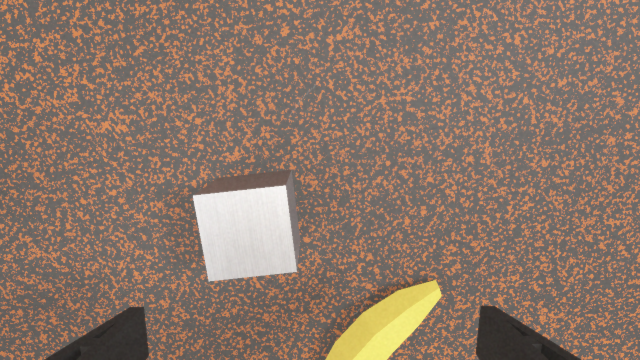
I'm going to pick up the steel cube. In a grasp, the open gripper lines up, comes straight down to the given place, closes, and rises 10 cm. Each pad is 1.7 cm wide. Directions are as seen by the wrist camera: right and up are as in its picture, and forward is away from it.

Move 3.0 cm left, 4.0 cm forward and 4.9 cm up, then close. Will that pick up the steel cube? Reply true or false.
true

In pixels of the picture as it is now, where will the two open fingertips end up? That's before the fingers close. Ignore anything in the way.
(123, 179) and (370, 180)

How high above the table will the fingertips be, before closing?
1.8 cm

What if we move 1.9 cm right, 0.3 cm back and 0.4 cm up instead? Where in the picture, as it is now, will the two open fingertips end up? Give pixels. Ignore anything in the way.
(201, 323) and (542, 322)
